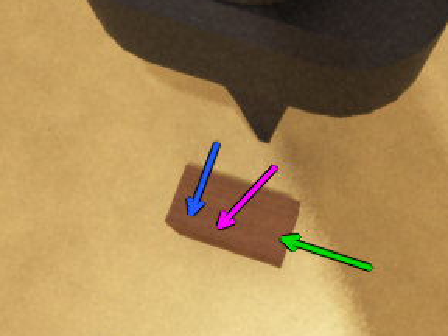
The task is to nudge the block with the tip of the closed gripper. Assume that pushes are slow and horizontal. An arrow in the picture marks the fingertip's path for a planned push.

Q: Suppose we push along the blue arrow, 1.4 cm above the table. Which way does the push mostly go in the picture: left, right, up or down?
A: down

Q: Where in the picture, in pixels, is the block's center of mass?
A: (235, 219)

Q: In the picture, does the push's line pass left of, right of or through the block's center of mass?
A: Left of it

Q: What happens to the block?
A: It slides, and turns counterclockwise by about 40° (seen from above).
